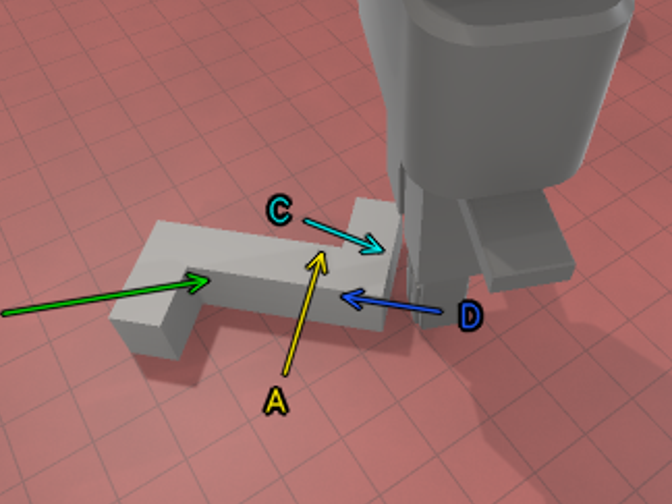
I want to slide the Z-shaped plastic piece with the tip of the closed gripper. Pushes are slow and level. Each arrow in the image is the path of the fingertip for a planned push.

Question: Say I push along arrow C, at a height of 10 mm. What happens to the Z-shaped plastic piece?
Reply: It slides, and turns clockwise by about 15° (seen from above).
